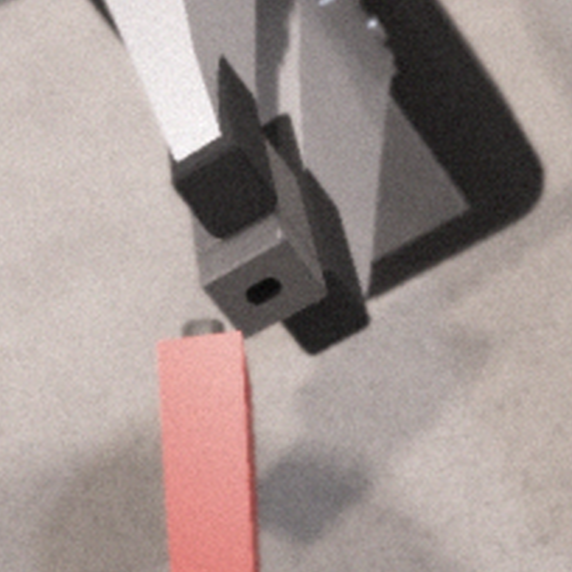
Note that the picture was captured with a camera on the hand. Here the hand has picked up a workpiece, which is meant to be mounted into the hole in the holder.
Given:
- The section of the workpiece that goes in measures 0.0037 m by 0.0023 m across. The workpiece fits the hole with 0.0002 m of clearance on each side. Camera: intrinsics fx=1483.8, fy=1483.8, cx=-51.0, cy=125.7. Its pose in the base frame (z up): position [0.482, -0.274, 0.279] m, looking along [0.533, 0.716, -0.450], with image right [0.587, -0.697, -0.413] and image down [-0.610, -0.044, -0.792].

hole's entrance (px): [263, 291]
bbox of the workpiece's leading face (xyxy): [181, 317, 225, 340]
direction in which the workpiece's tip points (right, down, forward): [0.11, -0.51, 0.85]
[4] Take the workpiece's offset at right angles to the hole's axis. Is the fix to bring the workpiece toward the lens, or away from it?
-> Away from the lens, 15.1 mm.
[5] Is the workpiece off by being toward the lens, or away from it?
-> Toward the lens, 15.1 mm.
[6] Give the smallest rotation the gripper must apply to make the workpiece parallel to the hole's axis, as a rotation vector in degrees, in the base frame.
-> [0, 1, 3]
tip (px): [203, 328]
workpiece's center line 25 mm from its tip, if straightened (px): [232, 540]
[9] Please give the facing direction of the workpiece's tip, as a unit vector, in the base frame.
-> [0.83, 0.56, -0.03]
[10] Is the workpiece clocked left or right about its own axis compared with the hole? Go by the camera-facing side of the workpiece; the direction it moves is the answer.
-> right
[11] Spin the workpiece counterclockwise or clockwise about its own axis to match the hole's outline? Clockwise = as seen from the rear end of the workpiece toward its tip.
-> counterclockwise
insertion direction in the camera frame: [0.07, -0.48, 0.88]
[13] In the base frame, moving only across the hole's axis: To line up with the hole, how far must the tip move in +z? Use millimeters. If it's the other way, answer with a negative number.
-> -15.9
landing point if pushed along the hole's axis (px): [181, 178]
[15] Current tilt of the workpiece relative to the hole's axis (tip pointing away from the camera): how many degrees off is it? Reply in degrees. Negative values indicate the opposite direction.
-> -2
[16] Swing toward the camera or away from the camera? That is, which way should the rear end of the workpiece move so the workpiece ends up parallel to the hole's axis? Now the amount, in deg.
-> toward, 2°
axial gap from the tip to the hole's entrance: 25.3 mm
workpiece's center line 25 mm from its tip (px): [214, 549]
